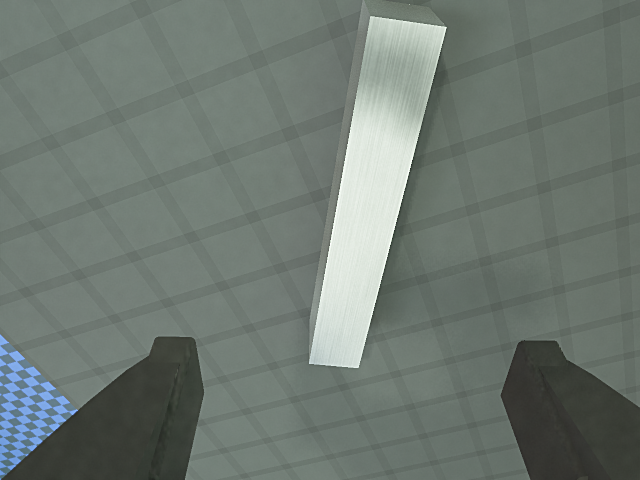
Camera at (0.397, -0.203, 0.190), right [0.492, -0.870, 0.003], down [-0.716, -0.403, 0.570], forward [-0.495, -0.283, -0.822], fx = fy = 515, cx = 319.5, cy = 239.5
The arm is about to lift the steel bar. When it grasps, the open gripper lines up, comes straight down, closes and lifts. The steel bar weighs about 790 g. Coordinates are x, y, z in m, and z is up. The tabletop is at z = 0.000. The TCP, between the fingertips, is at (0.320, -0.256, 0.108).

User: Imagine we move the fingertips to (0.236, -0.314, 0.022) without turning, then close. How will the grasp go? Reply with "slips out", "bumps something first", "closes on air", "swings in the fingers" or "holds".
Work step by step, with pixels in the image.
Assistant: Open fingertips: (280, 372) and (429, 373)
Their height above the table: 0.022 m
Way in: clear.
Between the pads: nothing. They close 0.004 m to the side of it.
Answer: closes on air

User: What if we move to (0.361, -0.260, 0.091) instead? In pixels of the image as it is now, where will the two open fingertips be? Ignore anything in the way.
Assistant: (300, 200) and (621, 204)

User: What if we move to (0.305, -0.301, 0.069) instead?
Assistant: (331, 347) and (545, 349)

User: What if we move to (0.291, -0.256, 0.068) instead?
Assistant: (190, 322) and (412, 325)

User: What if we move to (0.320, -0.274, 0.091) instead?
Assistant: (275, 340) and (540, 343)

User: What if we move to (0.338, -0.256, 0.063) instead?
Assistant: (254, 206) and (504, 209)

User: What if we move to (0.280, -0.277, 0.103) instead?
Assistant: (220, 457) and (467, 459)
